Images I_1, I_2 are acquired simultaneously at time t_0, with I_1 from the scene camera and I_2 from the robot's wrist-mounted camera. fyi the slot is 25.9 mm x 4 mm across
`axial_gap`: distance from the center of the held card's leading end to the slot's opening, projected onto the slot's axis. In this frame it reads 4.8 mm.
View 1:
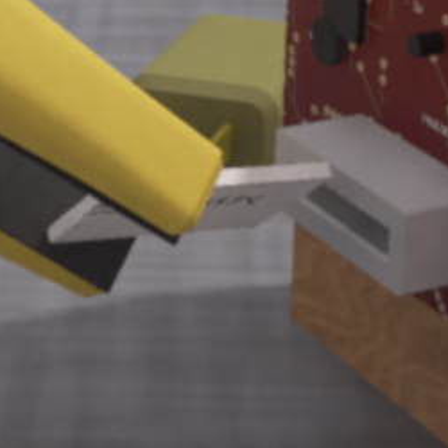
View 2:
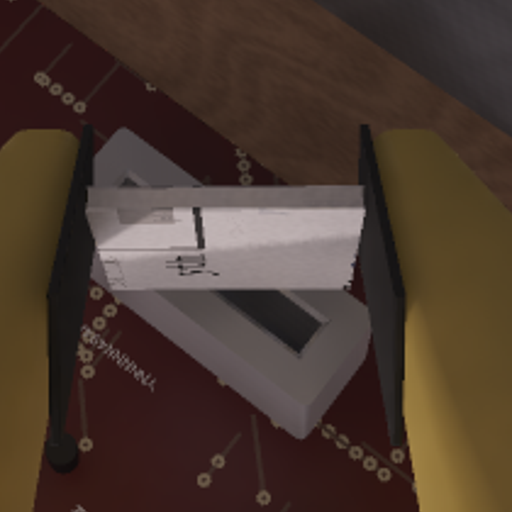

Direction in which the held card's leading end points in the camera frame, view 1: [0.92, -0.07, 0.38]
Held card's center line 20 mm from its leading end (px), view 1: (160, 205)
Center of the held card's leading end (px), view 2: (230, 279)
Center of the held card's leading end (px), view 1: (292, 195)
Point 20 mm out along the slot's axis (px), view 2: (209, 192)
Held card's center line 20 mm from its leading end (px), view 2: (227, 231)

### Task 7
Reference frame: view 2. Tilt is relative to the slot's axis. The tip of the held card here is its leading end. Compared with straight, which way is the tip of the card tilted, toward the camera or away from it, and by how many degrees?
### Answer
Away from the camera, 6°

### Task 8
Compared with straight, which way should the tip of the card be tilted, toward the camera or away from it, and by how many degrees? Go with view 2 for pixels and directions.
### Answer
Toward the camera, 6°

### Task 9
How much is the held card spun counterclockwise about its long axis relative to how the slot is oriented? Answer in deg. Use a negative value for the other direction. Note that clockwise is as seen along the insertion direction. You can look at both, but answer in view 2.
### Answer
38

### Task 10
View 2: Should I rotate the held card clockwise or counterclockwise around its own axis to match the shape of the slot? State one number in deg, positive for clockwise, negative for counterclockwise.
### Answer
38

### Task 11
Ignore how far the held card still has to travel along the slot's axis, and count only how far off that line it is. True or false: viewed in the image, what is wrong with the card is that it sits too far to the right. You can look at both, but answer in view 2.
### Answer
True

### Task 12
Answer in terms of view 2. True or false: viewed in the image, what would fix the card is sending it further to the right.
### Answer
False
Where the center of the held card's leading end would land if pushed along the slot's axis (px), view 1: (322, 189)
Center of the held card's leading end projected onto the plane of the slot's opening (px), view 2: (230, 294)

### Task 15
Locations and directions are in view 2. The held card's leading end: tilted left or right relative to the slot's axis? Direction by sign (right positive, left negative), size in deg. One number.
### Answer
1
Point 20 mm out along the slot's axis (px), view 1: (207, 234)

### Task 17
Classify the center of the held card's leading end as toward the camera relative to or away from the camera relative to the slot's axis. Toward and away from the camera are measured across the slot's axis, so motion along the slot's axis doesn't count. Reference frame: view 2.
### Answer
Toward

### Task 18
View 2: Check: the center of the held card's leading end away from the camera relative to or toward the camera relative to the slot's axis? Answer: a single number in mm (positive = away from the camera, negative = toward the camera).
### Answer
-3
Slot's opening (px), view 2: (211, 261)
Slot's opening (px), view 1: (335, 209)
